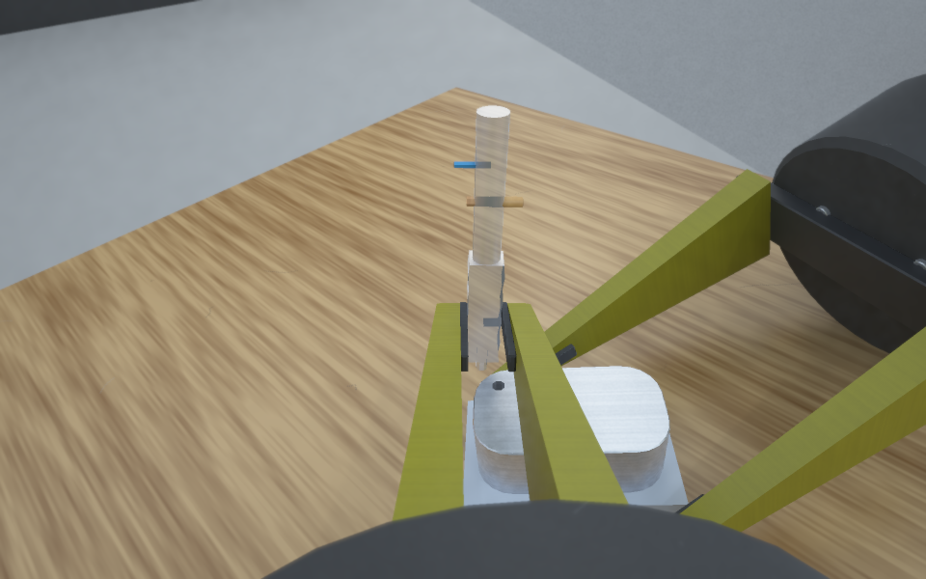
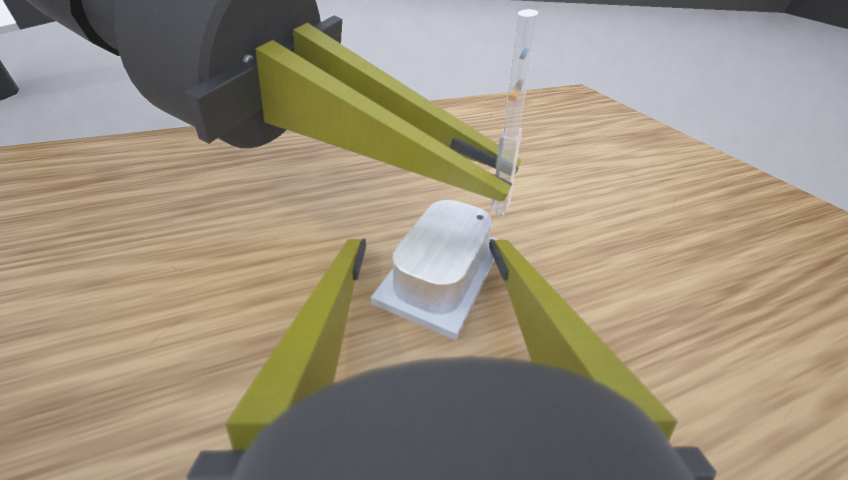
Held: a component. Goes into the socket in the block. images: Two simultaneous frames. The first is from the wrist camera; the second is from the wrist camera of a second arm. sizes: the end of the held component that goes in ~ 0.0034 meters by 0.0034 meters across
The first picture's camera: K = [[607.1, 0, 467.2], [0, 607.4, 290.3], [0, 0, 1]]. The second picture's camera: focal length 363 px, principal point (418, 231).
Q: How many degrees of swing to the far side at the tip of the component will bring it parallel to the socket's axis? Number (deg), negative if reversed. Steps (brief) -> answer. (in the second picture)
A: Tip at (499, 215)
50 mm back along its center line: (512, 121)
If it were straight, that would be at (521, 117)
The difference has a component of 4.8 px to the near side
At about 0.97 px/mm, that's 4.8 / 0.97 = 4.9 mm
Its top leans asin(4.9 / 50) = 6° that way, so its tip points to the far side
=> -6

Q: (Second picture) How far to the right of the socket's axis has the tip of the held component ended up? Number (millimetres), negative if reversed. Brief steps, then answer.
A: Tip at (499, 215), socket at (480, 217)
Gap along the axis ≈ 0.4 mm
Pushed straight in, it lands at (499, 216)
Its miss has a component of 18.6 px right
Scale that way ≈ 2.07 px/mm
Offset = 18.6 / 2.07 = 9.0 mm
=> 9.0

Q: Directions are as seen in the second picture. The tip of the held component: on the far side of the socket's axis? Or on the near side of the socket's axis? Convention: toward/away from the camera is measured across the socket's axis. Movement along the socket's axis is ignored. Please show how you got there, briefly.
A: The second picture: tip at (499, 215), socket at (480, 217)
The first picture: tip at (481, 366), socket at (498, 385)
Let g be the gap along the axis, d the offset away from the second picture's camera, and s the offset to the right in the second picture
s ≈ 9.0 mm
In the second picture it looks 2.5 mm out along the axis: 0.8 g + 0.6 d - 0.02 s = 2.5
In the first picture it looks -5.0 mm across the axis (right is positive): -0.99 d - 0.13 s = -5.0
Solving: g = 0.4 mm, d = 3.9 mm
=> far side

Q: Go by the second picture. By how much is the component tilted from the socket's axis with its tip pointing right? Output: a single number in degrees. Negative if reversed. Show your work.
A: Tip at (499, 215)
50 mm back along its center line: (512, 121)
If it were straight, that would be at (521, 117)
The difference has a component of 7.6 px left
At about 2.56 px/mm, that's 7.6 / 2.56 = 3.0 mm
Its top leans asin(3.0 / 50) = 3° that way, so its tip points right
=> 3

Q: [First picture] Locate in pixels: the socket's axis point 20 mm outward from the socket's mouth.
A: (494, 339)

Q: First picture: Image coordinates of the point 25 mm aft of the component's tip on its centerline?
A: (484, 310)

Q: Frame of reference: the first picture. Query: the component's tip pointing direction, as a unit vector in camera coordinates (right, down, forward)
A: [-0.02, 0.75, 0.66]

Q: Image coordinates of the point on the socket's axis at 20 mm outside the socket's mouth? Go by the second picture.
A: (486, 182)

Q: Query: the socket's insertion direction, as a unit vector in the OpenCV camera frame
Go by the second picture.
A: [-0.03, 0.76, 0.64]

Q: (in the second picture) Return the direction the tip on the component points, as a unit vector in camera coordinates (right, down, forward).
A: [0.05, 0.71, 0.70]

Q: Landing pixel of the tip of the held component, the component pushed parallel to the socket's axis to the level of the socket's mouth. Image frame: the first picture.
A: (481, 367)
